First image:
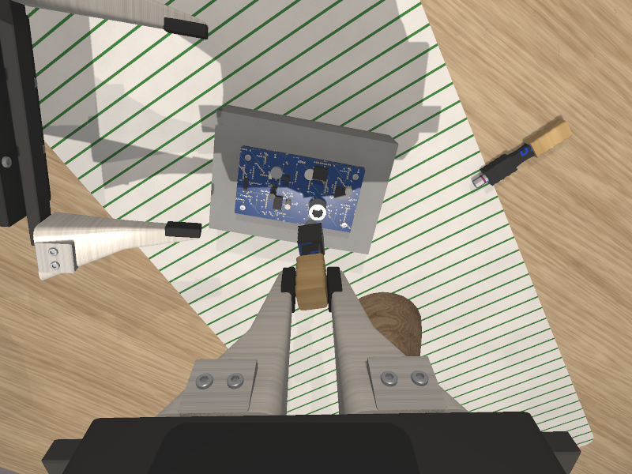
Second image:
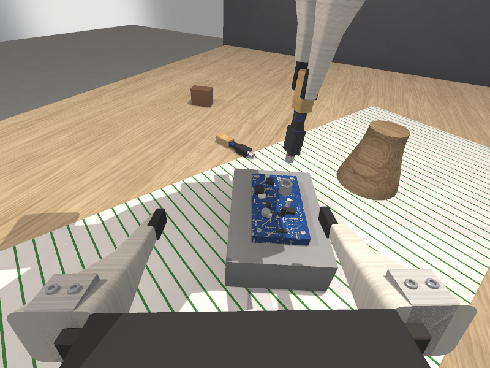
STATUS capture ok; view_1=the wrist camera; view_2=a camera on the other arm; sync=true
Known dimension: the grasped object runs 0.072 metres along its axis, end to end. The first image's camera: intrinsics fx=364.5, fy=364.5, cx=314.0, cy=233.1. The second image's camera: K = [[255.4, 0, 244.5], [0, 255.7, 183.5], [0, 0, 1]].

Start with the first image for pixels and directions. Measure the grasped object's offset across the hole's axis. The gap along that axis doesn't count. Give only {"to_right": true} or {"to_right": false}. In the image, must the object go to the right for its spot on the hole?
{"to_right": true}
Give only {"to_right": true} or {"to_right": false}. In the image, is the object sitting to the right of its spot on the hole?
{"to_right": false}
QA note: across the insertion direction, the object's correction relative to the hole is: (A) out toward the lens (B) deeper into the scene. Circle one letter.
B
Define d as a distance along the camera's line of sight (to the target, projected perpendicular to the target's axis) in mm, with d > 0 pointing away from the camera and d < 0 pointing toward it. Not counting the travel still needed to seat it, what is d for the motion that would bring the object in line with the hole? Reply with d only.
3.1
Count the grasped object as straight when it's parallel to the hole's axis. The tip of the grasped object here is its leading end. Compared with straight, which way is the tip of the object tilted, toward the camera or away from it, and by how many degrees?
Toward the camera, 2.1°
